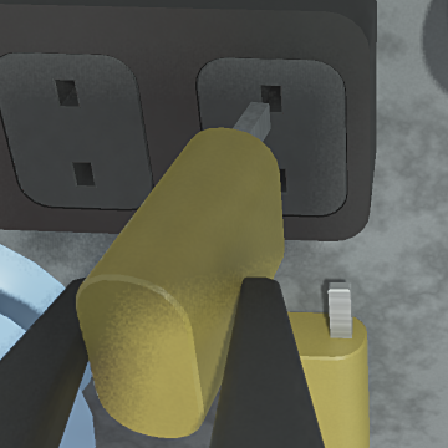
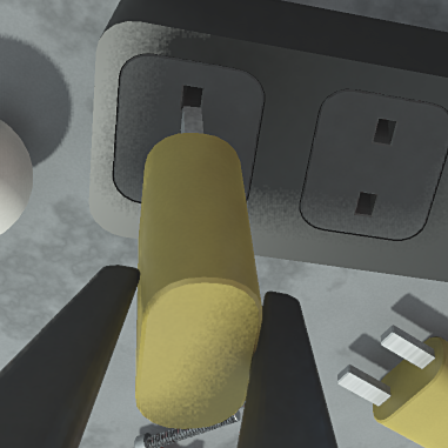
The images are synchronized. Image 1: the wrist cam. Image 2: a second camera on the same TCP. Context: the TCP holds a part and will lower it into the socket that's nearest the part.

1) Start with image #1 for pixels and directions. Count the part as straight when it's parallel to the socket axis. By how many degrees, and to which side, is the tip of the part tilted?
8.7° to the right
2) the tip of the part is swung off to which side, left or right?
right
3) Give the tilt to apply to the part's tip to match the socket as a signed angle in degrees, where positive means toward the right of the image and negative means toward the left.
-8.7°
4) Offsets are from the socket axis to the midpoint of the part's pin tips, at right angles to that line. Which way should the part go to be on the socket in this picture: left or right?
right
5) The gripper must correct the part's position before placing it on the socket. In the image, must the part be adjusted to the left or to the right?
To the right
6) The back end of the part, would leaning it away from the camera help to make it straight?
No
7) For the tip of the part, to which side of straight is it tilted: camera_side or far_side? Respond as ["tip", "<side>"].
["tip", "camera_side"]
